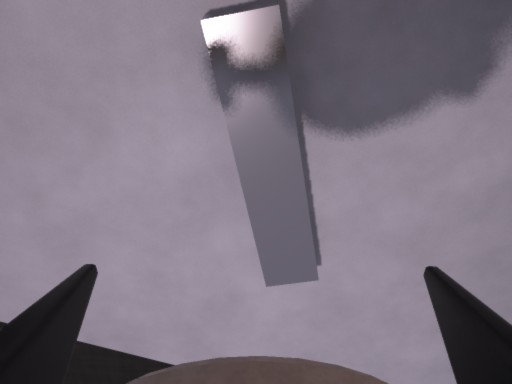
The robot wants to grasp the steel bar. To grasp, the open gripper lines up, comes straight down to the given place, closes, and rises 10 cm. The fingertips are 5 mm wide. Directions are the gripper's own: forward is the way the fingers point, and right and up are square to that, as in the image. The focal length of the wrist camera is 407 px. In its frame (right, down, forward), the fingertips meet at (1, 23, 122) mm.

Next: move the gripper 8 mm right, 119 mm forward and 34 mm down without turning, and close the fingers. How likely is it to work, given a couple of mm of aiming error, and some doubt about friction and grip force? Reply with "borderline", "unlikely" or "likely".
likely

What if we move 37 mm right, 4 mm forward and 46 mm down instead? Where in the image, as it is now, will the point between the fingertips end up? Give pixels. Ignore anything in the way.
(359, 355)

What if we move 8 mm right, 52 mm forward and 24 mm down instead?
(279, 227)

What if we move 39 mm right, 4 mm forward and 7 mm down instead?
(384, 278)
